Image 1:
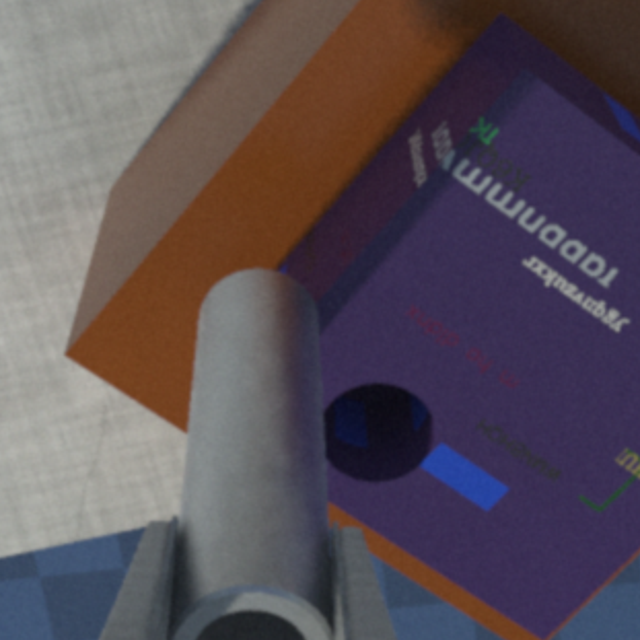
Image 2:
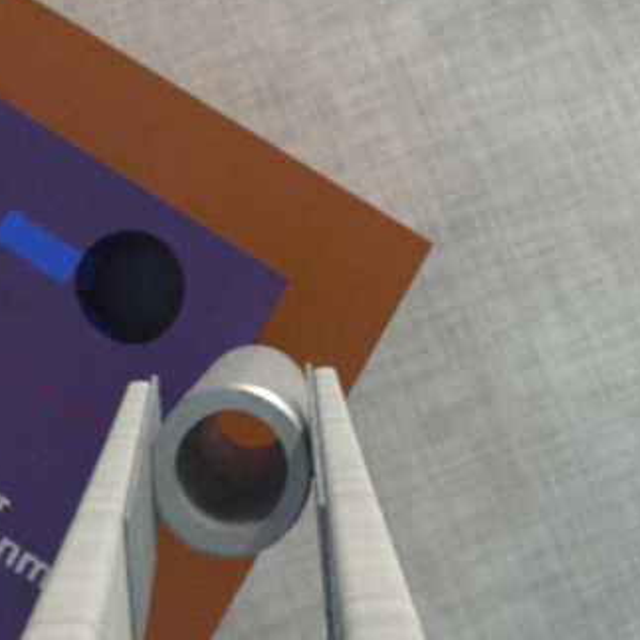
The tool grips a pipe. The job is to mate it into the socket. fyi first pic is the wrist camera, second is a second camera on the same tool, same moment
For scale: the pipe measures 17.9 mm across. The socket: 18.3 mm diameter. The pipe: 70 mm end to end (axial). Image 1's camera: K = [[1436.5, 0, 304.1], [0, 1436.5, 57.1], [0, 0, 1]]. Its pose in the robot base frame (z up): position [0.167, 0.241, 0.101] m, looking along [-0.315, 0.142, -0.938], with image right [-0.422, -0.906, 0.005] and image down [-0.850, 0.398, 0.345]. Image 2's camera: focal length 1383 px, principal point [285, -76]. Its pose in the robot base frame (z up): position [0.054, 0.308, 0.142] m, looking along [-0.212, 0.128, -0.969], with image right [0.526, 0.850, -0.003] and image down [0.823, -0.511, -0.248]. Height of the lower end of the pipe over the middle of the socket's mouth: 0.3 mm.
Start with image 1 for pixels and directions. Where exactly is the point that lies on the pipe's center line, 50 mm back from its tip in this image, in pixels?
[253, 537]
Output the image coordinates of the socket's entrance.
[376, 433]
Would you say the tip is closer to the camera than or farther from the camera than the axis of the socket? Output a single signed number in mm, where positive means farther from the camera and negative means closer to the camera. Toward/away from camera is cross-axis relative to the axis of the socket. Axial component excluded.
-20.5
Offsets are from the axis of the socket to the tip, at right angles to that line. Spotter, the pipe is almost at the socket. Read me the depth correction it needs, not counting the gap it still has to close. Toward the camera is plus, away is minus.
-20.5 mm
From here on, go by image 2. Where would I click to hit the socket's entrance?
[128, 287]
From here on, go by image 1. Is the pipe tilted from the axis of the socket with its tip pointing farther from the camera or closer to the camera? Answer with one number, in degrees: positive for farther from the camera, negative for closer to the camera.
+1
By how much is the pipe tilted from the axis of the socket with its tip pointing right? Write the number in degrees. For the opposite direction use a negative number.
-1
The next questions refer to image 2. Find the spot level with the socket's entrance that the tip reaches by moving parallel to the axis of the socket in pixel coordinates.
[254, 404]
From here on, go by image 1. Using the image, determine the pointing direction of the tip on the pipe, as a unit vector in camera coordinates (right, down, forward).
[-0.02, -0.33, 0.94]
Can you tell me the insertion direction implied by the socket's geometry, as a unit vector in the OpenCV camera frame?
[0.00, -0.35, 0.94]
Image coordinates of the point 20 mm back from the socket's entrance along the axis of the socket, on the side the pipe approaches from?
[383, 516]
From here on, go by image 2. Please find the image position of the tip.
[254, 404]
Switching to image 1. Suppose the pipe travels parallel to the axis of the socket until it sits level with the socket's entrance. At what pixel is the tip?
[258, 320]
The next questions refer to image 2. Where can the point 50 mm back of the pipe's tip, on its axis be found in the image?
[239, 446]
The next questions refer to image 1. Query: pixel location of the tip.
[258, 321]
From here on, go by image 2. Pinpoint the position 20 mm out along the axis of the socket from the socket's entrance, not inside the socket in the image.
[113, 288]
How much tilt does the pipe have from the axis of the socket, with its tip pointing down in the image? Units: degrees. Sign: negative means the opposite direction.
-1
